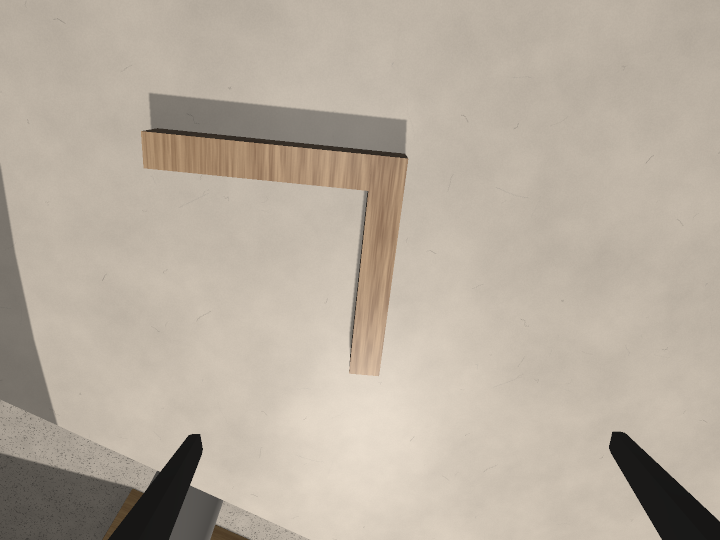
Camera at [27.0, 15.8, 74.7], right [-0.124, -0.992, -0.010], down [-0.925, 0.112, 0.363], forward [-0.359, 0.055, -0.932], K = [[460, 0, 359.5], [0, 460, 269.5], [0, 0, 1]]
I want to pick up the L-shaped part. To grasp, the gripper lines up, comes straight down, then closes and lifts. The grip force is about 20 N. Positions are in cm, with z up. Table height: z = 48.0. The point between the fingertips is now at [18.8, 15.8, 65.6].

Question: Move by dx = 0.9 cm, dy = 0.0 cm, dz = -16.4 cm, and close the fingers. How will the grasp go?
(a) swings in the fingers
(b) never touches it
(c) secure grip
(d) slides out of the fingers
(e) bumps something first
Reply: c

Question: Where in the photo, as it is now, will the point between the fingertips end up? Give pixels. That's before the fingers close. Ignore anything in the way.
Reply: [379, 226]
